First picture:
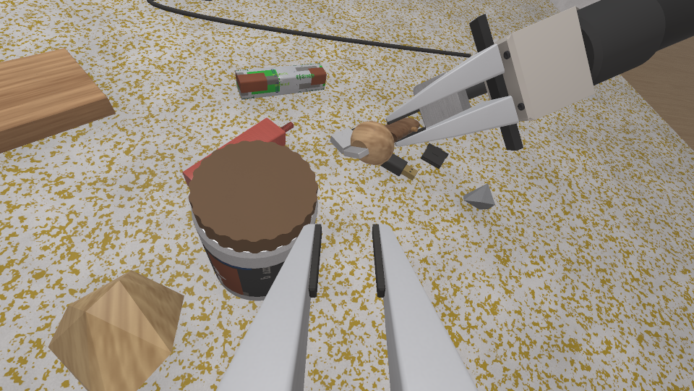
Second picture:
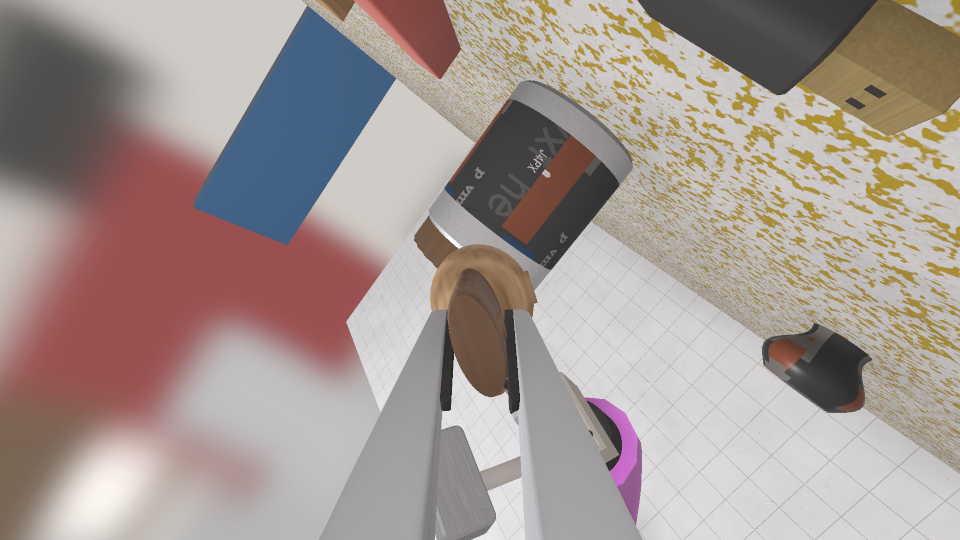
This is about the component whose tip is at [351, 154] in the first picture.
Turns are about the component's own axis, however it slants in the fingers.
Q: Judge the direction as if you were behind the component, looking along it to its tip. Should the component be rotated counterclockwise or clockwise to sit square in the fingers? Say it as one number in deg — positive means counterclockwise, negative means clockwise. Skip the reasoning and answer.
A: -18
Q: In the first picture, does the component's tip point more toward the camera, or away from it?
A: toward
